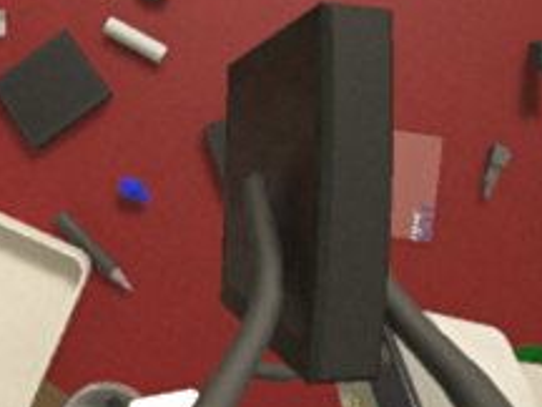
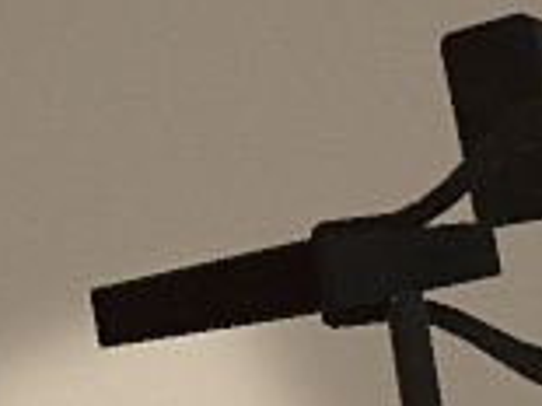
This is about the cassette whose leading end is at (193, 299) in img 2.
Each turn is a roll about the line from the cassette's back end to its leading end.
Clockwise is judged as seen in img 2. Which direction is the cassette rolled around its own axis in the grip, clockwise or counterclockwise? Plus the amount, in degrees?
Counterclockwise, 4°
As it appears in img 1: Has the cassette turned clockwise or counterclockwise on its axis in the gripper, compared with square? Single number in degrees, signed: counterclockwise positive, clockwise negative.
-4
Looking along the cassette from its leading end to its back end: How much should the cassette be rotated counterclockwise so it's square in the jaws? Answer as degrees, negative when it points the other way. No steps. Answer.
-4
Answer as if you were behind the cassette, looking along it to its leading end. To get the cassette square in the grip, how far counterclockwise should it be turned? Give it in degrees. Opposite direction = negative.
4
